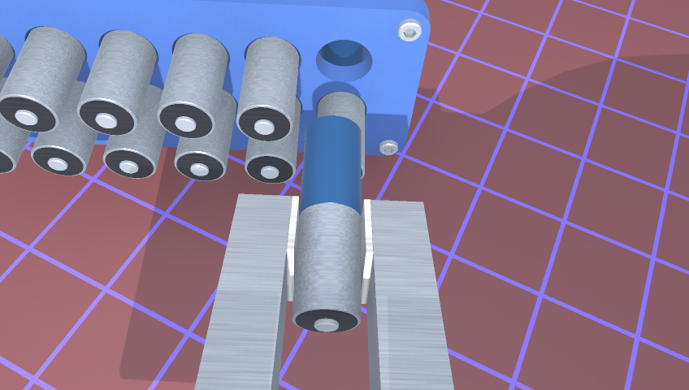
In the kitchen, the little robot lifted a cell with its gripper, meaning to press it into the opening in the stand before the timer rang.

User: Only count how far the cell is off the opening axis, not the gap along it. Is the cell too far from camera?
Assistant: Yes

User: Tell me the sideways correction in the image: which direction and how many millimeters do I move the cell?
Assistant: Right, 2.3 mm

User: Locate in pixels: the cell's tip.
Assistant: (333, 132)

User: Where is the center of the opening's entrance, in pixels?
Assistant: (344, 61)

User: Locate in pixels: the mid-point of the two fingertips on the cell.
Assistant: (330, 223)

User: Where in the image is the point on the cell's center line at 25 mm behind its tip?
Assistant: (330, 217)

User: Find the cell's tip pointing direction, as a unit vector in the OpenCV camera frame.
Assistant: [0.02, -0.84, 0.54]

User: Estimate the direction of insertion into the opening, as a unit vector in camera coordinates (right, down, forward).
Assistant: [0.02, -0.84, 0.54]

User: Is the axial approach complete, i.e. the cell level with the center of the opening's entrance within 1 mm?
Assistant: No

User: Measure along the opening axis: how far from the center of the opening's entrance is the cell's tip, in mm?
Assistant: 23.8 mm

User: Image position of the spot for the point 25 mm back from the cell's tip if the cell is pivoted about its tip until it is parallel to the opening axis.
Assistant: (330, 217)

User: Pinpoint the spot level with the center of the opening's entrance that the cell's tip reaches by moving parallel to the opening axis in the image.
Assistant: (335, 66)
